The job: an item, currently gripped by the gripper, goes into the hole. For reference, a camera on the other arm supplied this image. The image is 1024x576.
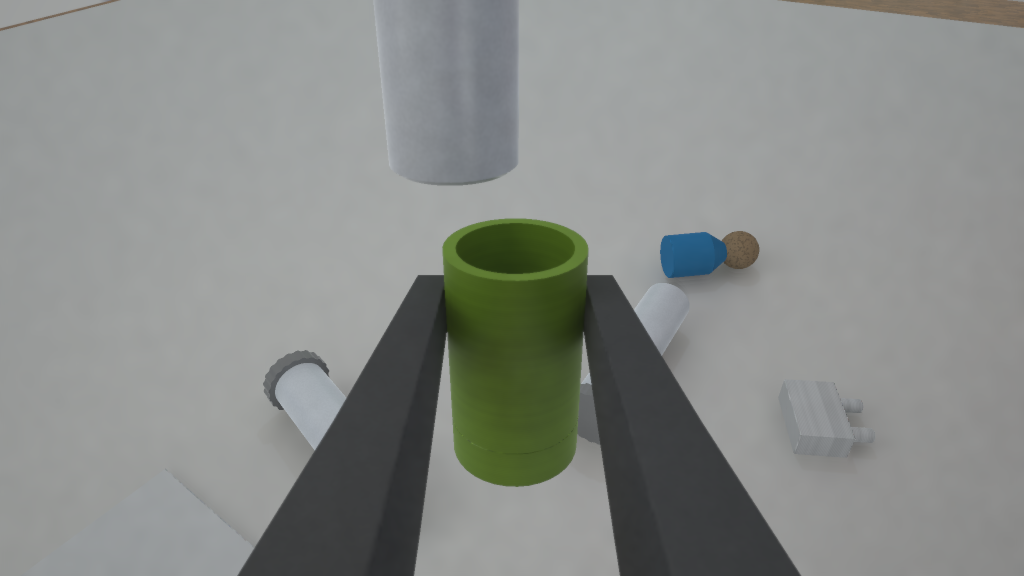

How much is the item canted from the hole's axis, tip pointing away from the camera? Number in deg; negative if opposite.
0.0
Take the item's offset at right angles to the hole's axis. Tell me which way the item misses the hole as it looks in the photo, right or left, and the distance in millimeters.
Left, 12.0 millimeters
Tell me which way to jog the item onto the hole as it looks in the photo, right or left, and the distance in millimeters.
Right, 12.0 millimeters
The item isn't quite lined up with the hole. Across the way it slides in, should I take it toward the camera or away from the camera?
away
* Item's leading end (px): (454, 166)
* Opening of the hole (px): (515, 246)
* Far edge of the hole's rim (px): (512, 223)
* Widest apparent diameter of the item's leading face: 116 px
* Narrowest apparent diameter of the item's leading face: 36 px
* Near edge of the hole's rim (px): (518, 273)
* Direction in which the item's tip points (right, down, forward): [0.00, 0.88, 0.48]
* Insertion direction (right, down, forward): [0.00, 0.88, 0.48]
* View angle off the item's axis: 72.1°
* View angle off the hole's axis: 64.9°
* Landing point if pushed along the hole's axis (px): (458, 255)
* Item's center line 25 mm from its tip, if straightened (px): (448, 28)
